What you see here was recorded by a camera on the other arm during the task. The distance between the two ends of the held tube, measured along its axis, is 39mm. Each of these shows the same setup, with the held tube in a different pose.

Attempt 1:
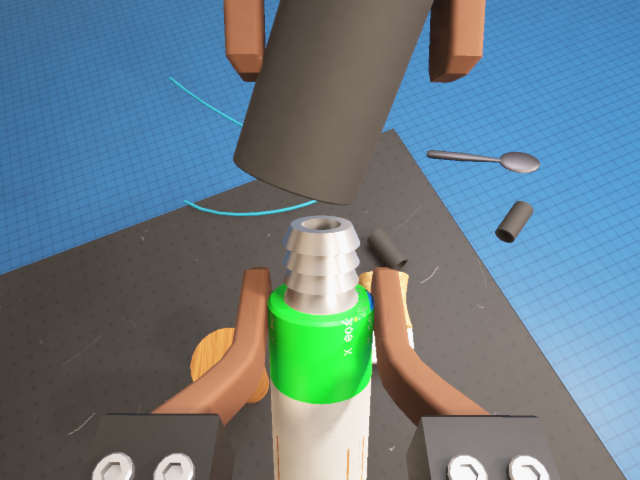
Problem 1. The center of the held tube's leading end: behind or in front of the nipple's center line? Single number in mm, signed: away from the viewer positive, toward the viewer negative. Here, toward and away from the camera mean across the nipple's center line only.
-12.5
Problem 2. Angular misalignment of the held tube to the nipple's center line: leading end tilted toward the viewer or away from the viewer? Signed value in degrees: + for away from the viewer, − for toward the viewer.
-1
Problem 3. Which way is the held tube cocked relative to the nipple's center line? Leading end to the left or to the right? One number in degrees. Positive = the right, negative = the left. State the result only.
-20
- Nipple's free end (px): (321, 223)

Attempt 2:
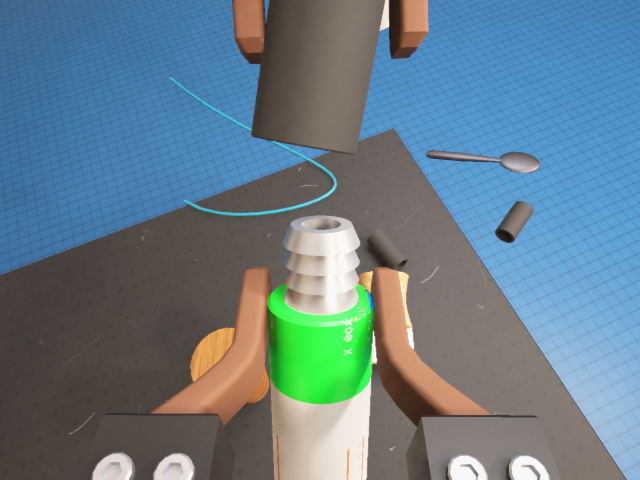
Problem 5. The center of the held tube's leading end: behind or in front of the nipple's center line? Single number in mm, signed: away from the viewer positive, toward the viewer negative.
2.6
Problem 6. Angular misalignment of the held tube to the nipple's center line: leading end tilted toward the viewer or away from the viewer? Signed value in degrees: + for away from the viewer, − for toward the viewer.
-6
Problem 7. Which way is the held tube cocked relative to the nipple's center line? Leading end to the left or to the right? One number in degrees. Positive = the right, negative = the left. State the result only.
-10
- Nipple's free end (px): (321, 223)

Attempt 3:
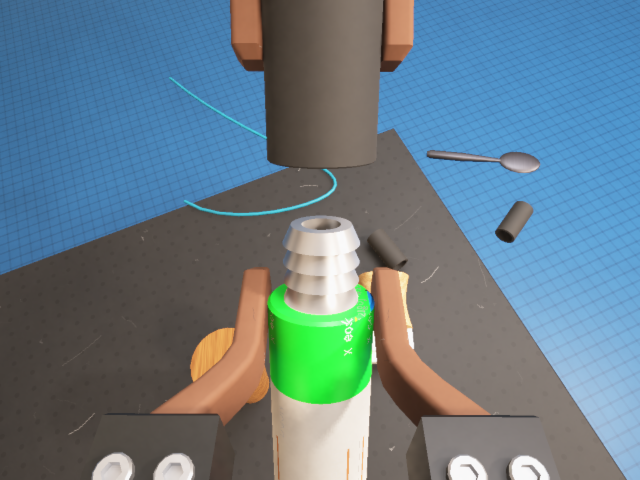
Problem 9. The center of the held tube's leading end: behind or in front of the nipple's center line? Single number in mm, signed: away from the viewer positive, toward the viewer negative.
0.0
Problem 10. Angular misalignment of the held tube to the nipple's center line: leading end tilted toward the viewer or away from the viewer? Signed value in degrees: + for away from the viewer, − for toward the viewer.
0
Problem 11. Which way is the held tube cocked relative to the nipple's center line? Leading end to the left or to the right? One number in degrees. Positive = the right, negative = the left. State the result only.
0
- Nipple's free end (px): (321, 223)

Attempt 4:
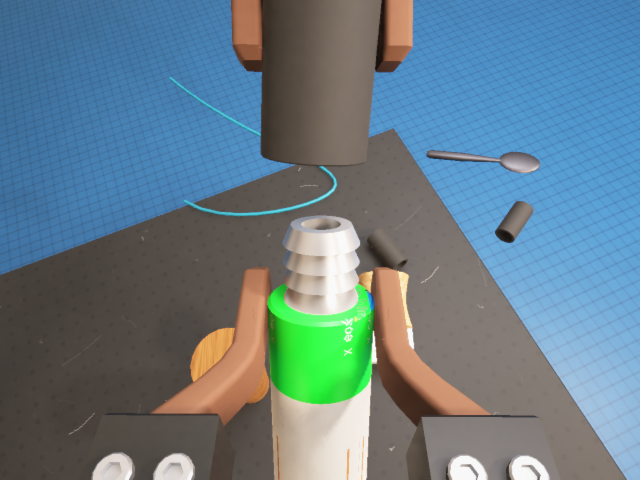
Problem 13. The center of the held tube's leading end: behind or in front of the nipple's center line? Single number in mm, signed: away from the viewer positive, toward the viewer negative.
2.3
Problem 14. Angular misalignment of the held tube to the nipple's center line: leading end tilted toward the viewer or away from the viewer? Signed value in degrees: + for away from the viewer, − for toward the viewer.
0
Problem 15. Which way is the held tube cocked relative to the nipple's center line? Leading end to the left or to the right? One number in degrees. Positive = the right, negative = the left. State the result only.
-3
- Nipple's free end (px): (321, 223)

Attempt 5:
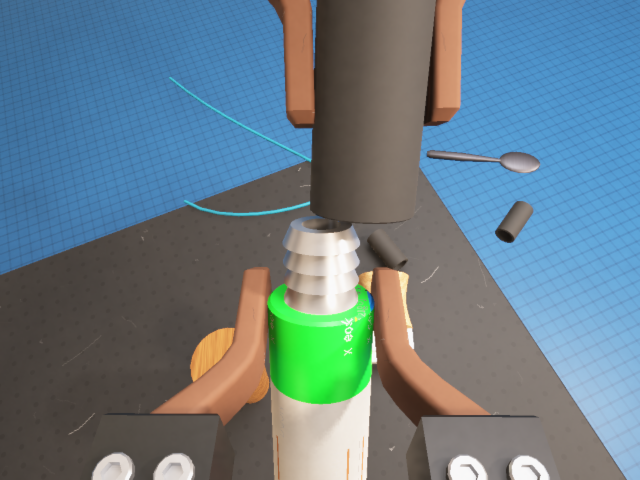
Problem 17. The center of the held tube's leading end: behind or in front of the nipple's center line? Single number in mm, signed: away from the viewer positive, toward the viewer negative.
0.8
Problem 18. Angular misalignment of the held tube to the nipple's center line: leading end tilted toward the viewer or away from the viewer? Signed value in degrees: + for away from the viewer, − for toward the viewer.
-3
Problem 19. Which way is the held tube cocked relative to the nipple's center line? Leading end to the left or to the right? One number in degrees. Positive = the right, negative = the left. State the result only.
-2
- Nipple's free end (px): (321, 223)

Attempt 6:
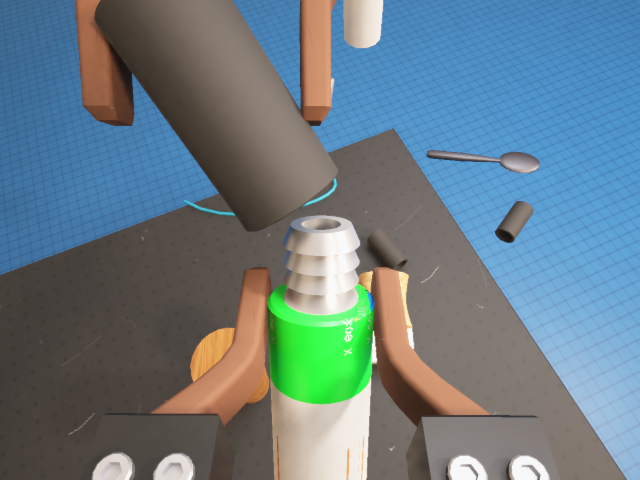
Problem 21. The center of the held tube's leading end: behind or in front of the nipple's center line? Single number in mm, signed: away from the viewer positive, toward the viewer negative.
-2.8
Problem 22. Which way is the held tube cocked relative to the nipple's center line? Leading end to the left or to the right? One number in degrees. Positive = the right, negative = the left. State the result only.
33
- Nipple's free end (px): (321, 223)

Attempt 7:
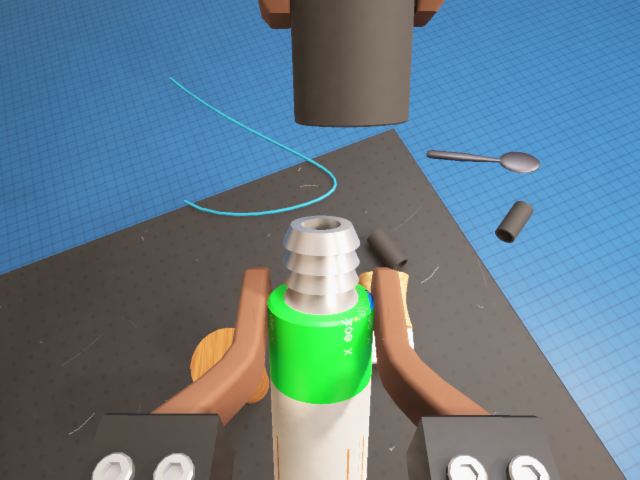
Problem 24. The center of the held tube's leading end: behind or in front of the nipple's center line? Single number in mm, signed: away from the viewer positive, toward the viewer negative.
-0.9
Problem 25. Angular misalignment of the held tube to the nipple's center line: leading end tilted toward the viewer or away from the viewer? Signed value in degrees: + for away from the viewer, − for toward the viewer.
1
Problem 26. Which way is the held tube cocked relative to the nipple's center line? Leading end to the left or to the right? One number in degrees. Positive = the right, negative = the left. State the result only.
1
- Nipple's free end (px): (321, 223)

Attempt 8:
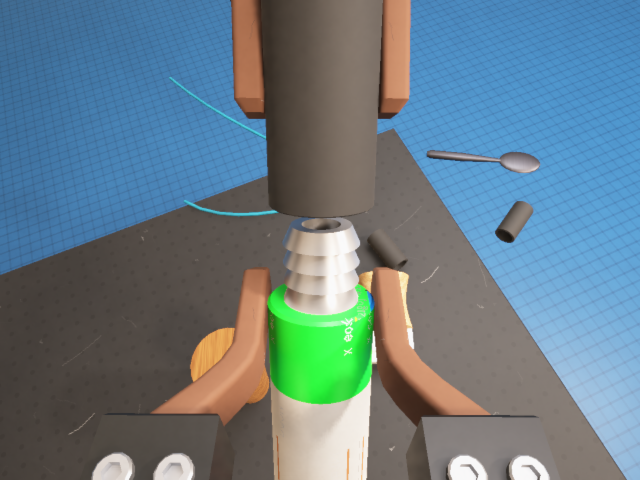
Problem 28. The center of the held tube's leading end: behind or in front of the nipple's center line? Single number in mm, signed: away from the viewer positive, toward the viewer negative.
0.1
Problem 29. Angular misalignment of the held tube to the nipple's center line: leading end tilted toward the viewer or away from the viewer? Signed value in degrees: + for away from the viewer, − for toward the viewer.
0
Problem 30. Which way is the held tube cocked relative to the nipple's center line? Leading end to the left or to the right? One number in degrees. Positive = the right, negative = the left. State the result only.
0
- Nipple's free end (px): (321, 223)
